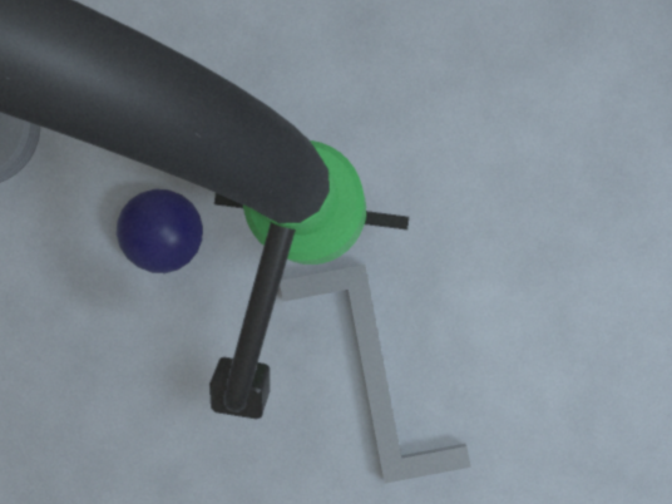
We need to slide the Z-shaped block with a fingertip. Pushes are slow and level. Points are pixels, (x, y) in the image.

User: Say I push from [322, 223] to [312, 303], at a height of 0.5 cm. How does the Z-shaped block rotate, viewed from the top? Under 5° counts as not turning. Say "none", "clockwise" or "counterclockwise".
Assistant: counterclockwise
